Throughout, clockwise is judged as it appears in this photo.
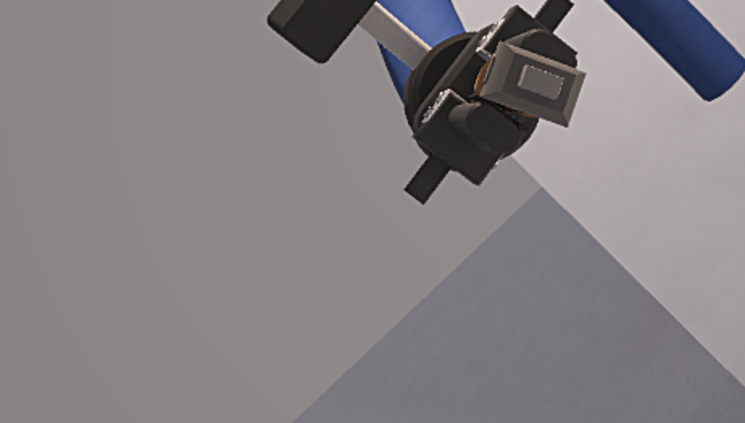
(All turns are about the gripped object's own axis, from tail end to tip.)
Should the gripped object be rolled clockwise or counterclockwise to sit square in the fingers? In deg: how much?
Clockwise, 18°
